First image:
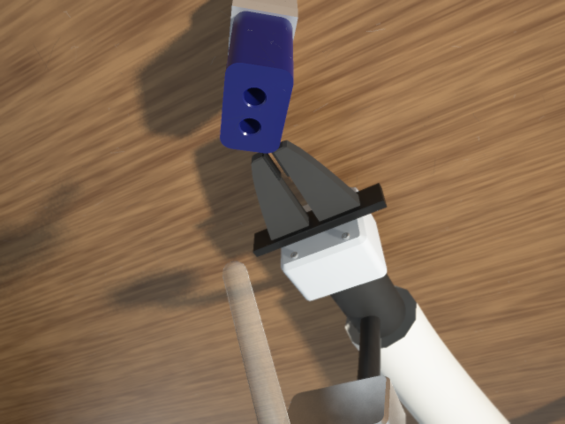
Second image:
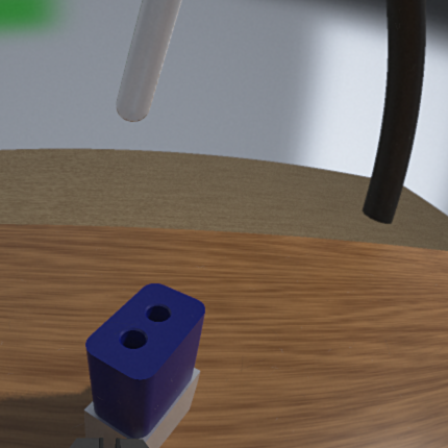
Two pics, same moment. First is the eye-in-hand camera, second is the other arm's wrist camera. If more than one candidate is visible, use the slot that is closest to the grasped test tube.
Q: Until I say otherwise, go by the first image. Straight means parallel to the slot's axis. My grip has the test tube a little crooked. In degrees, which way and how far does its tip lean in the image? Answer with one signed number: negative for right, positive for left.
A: 17°

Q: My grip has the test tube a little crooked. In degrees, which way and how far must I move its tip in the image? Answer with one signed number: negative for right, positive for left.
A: -17°

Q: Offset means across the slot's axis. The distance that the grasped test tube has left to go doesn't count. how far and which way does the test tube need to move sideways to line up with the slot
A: 2.4 mm right

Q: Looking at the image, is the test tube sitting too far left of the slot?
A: Yes

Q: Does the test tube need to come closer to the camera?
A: No.
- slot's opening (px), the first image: (250, 127)
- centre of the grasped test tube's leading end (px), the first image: (232, 263)
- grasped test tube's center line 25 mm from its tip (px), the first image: (249, 328)
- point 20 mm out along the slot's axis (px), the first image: (247, 157)
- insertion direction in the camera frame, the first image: [0.01, -0.78, 0.63]
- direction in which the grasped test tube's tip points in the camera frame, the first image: [-0.28, -0.75, 0.60]
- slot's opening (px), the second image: (133, 338)
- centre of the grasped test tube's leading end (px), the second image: (129, 120)
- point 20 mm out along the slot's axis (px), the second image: (133, 296)
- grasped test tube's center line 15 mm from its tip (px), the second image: (143, 65)
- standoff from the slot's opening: 76.0 mm
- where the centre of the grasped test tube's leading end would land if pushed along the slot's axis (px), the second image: (131, 332)
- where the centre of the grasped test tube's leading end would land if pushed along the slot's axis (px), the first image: (245, 123)

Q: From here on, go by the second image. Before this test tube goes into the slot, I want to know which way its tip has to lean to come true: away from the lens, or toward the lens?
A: Toward the lens
